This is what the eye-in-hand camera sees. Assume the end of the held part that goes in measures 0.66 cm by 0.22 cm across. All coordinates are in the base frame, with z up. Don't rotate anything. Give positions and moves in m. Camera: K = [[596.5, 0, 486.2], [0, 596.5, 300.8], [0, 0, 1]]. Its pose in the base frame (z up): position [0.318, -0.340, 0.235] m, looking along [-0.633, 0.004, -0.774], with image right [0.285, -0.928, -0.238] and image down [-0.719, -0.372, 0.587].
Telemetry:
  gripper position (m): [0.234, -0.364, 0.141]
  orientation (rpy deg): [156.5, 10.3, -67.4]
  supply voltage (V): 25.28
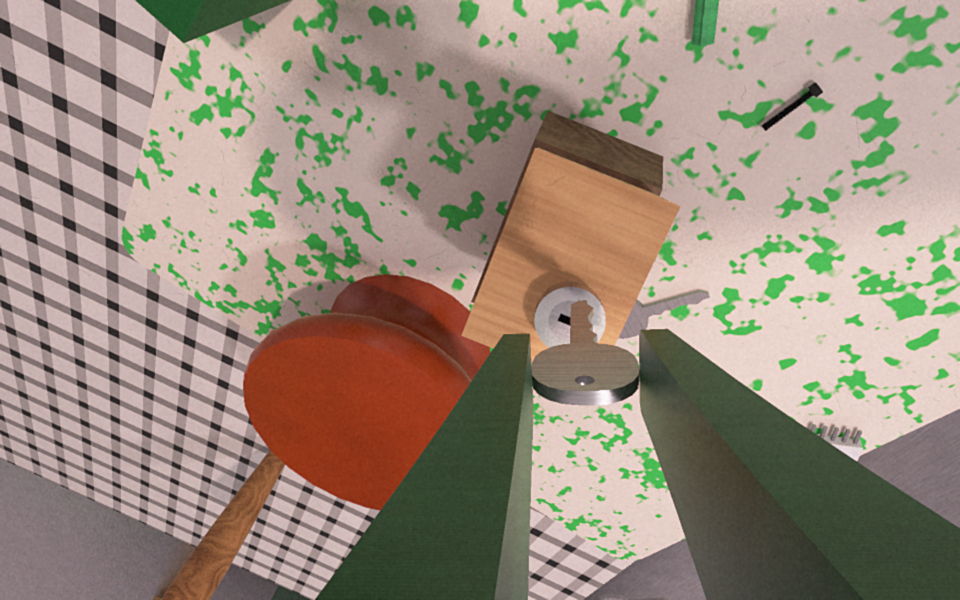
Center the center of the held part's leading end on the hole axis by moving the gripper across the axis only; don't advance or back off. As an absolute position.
[0.227, -0.364, 0.144]
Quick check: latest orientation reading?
[156.5, 10.3, -67.4]
